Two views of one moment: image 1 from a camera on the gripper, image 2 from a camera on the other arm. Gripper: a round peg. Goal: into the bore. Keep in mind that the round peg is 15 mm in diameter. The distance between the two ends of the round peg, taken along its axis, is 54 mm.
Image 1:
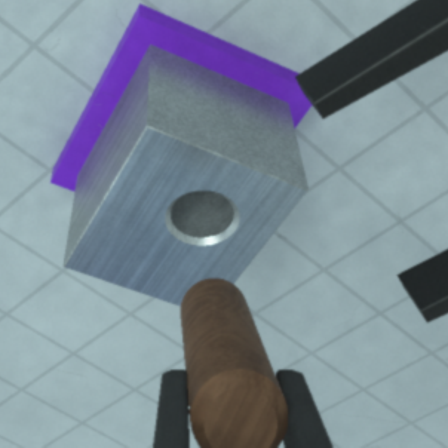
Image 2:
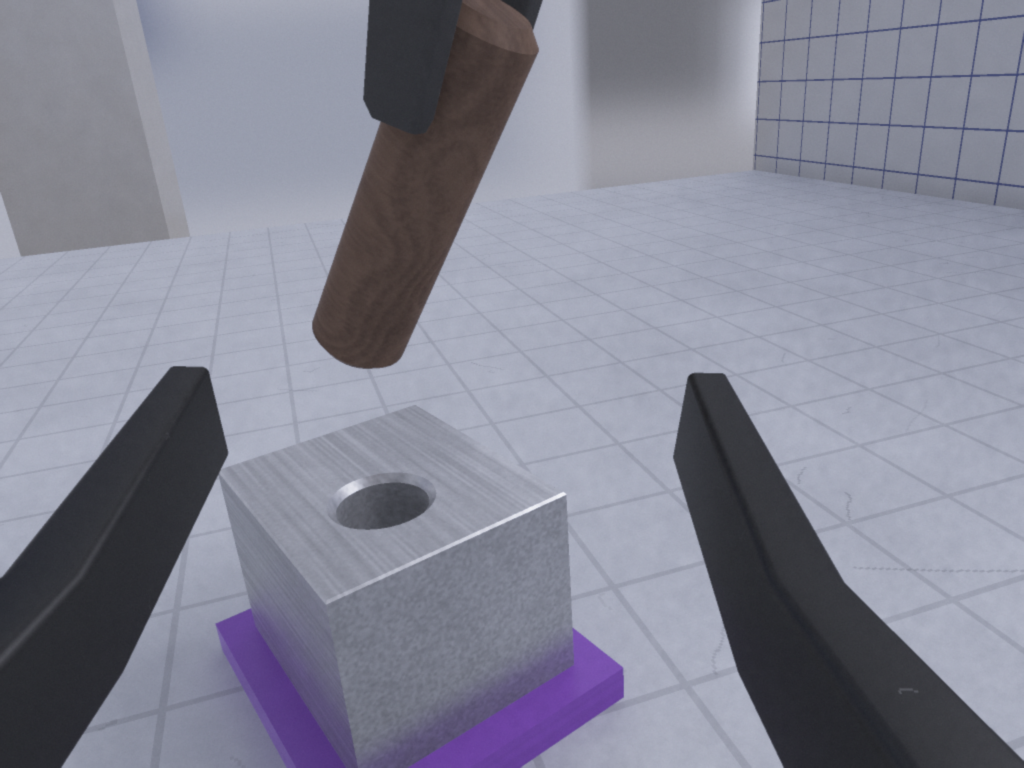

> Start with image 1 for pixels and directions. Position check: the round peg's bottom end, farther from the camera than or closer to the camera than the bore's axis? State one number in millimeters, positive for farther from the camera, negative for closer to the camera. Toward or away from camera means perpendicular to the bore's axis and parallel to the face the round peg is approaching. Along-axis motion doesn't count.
-0.5
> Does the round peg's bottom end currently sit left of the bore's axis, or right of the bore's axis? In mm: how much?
Right, 1.4 mm
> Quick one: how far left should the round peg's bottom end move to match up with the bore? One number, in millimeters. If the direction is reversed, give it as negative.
1.4
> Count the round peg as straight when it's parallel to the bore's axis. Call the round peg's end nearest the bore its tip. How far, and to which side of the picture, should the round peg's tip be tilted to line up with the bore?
3° to the right
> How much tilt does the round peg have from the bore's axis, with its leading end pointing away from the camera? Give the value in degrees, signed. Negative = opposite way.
32
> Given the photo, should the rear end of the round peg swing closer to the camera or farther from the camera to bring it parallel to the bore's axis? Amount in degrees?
Farther, 32 deg
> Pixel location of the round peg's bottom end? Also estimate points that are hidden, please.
(213, 308)
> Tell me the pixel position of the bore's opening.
(202, 218)
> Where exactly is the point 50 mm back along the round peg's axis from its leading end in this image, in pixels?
(237, 410)
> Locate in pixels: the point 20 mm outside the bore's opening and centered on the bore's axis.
(205, 278)
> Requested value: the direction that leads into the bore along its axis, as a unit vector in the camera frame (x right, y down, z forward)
[0.01, -0.55, 0.84]
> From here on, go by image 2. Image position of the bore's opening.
(381, 499)
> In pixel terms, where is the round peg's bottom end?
(355, 345)
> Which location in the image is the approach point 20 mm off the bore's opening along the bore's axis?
(365, 395)
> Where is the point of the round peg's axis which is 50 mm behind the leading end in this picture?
(474, 42)
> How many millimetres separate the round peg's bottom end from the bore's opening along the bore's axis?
29.4 mm
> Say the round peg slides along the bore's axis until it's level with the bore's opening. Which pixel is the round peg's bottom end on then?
(379, 503)
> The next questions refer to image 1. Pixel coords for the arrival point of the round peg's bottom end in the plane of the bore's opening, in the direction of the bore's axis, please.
(207, 216)
